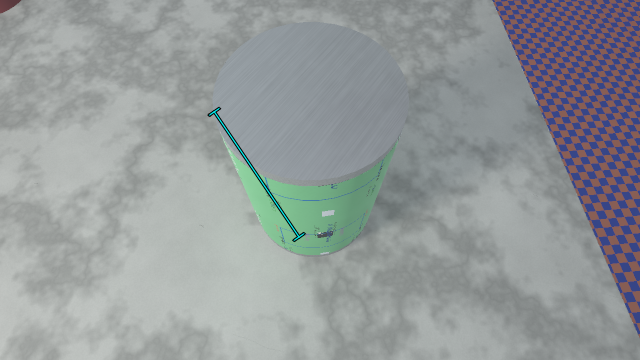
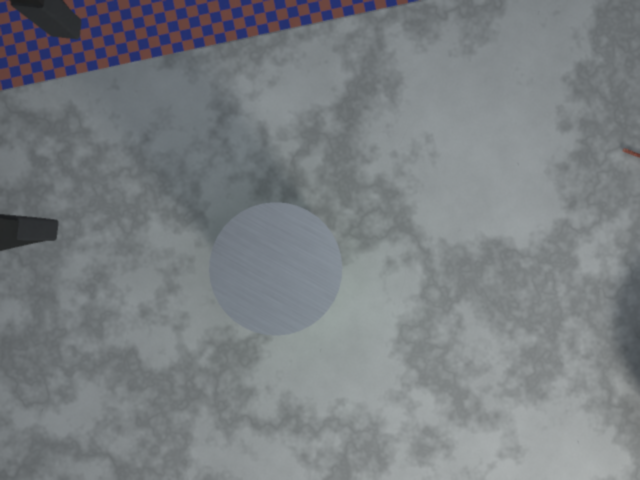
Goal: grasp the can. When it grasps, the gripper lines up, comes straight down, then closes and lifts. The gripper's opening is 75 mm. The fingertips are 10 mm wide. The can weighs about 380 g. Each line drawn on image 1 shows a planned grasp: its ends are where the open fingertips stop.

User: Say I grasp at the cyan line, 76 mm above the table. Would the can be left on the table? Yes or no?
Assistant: Yes
